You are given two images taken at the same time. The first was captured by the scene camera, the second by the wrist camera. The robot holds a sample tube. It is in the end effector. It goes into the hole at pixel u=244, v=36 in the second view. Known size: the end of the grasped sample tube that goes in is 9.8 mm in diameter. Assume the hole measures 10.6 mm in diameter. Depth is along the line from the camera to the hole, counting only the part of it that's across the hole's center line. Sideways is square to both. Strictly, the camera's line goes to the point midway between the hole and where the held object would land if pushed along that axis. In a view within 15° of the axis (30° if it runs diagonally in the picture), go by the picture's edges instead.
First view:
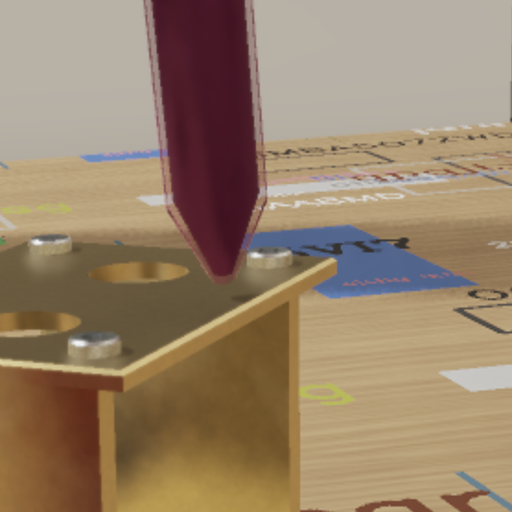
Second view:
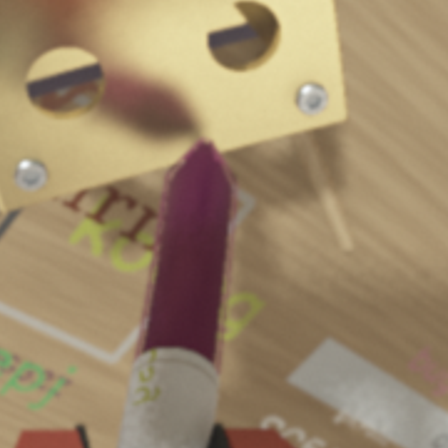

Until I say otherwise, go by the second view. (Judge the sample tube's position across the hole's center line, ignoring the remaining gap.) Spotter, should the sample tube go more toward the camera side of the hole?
Yes
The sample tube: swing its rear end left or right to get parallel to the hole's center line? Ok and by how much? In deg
Right, 22°
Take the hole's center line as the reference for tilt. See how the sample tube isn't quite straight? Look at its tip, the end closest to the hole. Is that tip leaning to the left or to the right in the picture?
Right
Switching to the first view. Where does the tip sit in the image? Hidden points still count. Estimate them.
[223, 277]
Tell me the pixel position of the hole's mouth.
[138, 272]
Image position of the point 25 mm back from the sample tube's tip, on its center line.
[202, 49]
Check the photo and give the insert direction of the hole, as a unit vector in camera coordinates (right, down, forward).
[0.04, 0.95, 0.29]
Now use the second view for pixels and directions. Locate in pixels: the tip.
[205, 144]
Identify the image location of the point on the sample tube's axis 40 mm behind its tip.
[176, 367]
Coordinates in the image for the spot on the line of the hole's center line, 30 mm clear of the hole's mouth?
[328, 148]
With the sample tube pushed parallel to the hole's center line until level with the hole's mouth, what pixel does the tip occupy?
[201, 137]
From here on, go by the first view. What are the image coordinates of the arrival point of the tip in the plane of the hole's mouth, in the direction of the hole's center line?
[223, 297]
